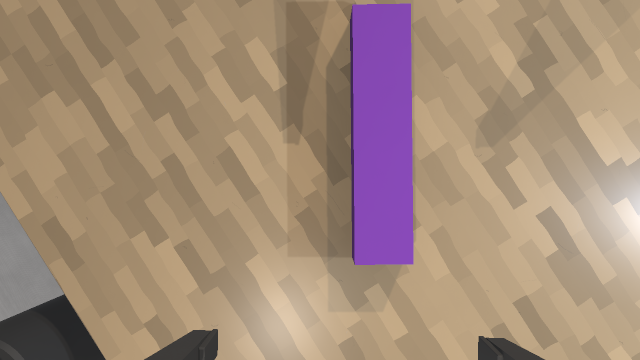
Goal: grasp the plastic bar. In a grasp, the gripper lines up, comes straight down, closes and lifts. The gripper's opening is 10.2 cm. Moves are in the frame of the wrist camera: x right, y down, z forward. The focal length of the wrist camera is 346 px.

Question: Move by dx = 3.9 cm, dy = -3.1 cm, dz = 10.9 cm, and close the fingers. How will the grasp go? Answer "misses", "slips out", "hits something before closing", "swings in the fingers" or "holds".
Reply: misses
